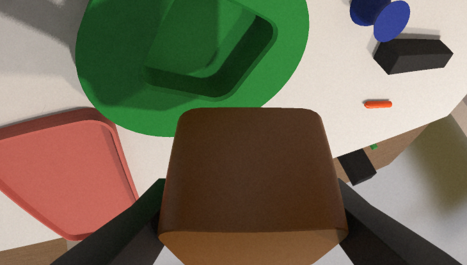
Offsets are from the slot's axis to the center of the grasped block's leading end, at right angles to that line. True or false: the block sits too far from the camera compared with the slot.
True
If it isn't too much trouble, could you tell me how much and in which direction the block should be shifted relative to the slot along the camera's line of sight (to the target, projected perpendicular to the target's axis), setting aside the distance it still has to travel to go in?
19 mm toward the camera
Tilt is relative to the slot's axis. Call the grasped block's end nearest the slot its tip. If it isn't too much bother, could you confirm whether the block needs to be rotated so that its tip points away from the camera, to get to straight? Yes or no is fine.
No
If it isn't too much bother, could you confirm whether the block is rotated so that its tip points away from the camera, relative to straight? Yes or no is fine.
Yes
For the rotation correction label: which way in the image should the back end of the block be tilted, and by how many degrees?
Right, 17°
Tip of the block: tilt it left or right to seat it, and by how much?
Left by 17°
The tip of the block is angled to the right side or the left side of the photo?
It is angled to the right side.
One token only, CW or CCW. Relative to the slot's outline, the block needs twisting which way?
CW
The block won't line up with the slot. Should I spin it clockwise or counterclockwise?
Spin it 35° clockwise.
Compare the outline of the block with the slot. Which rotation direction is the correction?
Clockwise
